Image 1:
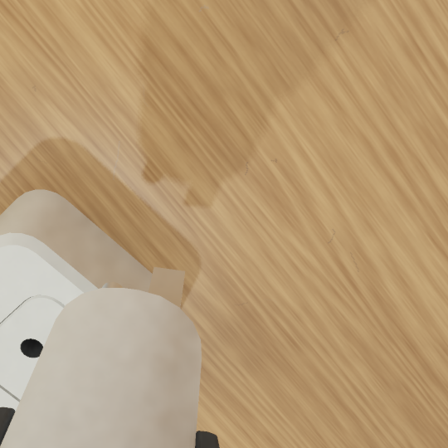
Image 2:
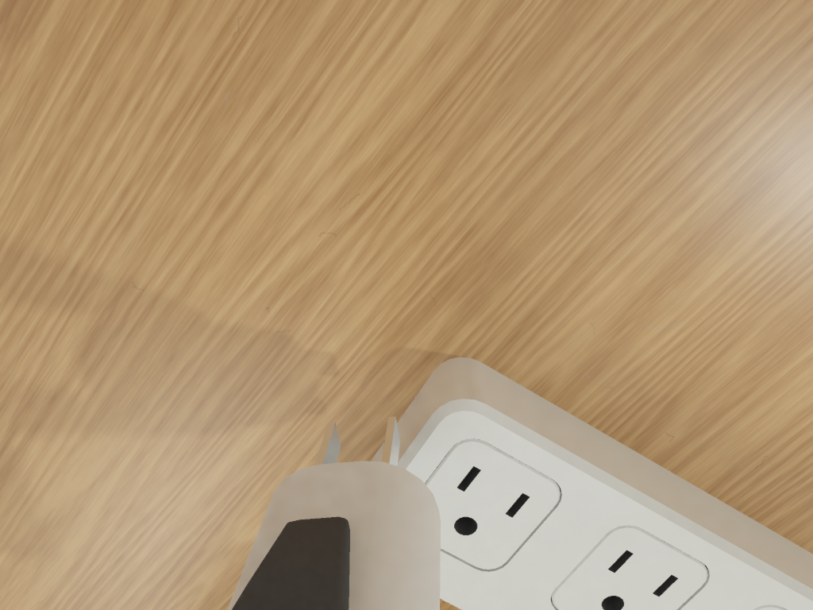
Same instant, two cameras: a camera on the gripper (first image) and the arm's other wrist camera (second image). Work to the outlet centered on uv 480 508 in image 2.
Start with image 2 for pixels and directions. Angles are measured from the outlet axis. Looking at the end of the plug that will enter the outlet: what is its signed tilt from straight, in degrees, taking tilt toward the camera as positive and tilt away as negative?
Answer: 2.2°

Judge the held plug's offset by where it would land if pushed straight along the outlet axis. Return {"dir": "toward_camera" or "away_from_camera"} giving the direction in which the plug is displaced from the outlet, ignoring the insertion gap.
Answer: {"dir": "toward_camera"}

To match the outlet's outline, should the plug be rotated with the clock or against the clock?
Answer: with

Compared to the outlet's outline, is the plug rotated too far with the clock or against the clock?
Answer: against

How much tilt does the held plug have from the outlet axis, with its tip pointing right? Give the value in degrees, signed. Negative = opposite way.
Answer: 0.3
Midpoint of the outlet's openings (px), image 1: [52, 364]
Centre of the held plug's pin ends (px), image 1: [141, 294]
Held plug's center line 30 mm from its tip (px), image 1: [114, 404]
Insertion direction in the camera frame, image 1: [0.05, -0.35, 0.94]
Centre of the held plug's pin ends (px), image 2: [368, 451]
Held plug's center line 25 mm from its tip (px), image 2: [351, 539]
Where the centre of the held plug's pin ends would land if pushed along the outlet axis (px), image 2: [369, 447]
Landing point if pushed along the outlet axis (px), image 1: [142, 289]

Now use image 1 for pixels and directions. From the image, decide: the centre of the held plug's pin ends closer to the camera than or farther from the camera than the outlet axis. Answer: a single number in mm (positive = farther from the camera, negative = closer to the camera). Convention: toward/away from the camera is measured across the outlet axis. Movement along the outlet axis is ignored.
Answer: -24.7

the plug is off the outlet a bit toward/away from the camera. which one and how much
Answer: toward, 24.7 mm
